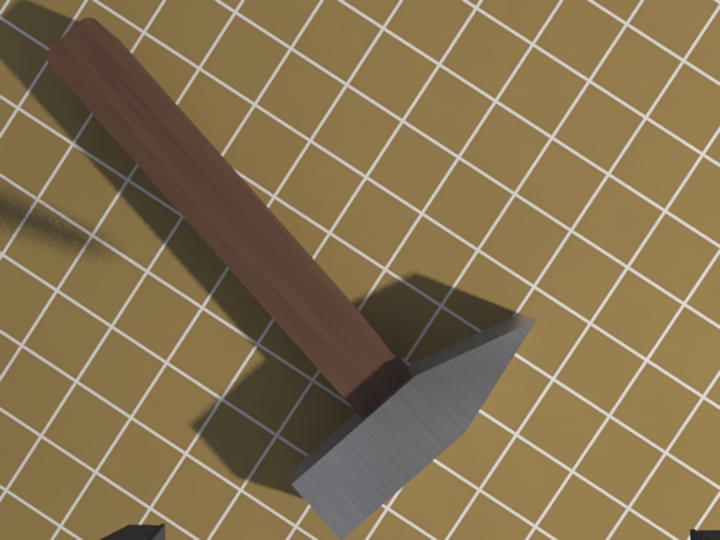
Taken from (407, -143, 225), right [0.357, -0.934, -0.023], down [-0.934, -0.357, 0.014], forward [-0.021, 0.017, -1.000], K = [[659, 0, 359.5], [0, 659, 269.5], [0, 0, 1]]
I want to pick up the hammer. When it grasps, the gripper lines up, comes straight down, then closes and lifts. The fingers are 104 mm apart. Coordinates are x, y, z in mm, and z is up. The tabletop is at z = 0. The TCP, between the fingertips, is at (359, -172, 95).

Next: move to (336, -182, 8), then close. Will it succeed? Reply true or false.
false
